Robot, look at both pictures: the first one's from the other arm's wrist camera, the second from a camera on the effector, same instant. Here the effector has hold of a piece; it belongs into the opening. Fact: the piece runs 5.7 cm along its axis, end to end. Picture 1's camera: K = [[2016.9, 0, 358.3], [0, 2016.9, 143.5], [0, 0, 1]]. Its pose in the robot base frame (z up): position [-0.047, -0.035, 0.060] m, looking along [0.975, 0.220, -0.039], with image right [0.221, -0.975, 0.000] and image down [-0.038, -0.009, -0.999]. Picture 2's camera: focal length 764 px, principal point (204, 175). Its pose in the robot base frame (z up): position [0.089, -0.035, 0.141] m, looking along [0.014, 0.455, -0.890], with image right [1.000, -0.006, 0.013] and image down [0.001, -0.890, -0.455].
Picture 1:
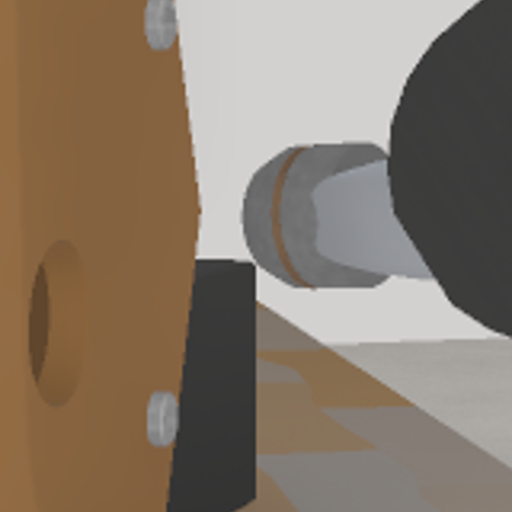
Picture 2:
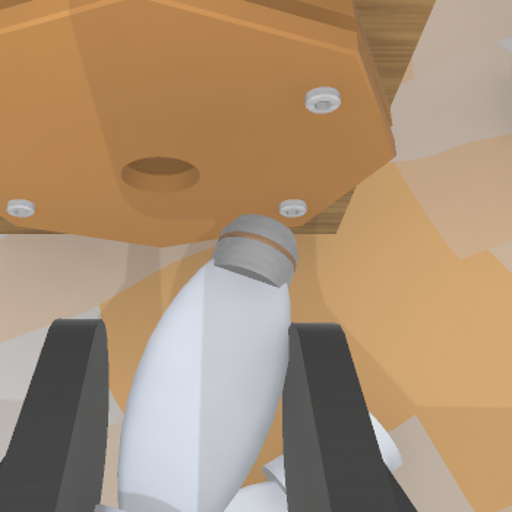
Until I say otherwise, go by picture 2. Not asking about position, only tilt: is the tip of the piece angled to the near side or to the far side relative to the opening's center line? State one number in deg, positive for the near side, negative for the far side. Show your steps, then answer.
If it were straight, the piece would be seen about 67° from end-on
It's seen about 62° from end-on
Its tail end leans 67 - 62 = 5° to the near side, so its tip points to the far side
=> -5
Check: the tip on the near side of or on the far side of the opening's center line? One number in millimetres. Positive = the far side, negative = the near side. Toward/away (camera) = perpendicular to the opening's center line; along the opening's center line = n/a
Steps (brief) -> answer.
Picture 2: tip at (264, 231), opening at (160, 175)
Picture 1: tip at (275, 218), opening at (60, 323)
Let g be the gap along the axis, d the offset away from picture 2's camera, and s the offset to the right in picture 2
s ≈ 14.4 mm
In picture 2 it looks 7.1 mm out along the axis: 0.89 g + 0.45 d - 0.03 s = 7.1
In picture 1 it looks -8.3 mm across the axis (down is positive): 0.99 d - 0.16 s = -8.3
Solving: g = 11.5 mm, d = -6.1 mm
=> -6.1
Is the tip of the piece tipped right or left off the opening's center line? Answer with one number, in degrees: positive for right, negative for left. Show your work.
Tip at (264, 231)
30 mm back along its center line: (183, 454)
If it were straight, that would be at (275, 475)
The difference has a component of 92.4 px left
At about 8.85 px/mm, that's 92.4 / 8.85 = 10.4 mm
Its tail end leans asin(10.4 / 30) = 20° that way, so its tip points right
=> 20
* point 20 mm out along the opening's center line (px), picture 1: (341, 331)
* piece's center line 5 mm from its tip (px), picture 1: (330, 216)
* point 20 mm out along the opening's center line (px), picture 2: (157, 308)
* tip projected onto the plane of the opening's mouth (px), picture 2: (261, 154)
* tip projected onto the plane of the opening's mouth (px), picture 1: (128, 215)
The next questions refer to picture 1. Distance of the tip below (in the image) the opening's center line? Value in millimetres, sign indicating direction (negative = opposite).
-7.9
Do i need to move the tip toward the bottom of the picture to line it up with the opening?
yes
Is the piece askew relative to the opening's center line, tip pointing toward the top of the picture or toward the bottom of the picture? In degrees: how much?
2° down
